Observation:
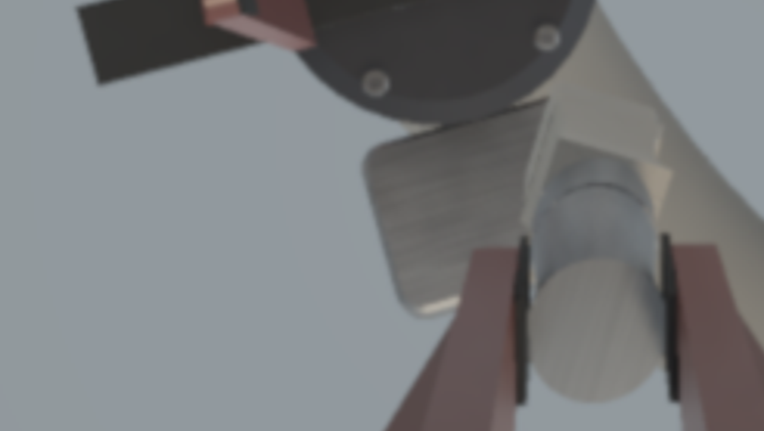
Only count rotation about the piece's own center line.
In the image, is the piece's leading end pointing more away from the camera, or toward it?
Away
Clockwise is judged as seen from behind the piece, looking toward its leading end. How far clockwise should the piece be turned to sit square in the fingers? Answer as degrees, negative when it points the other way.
-18
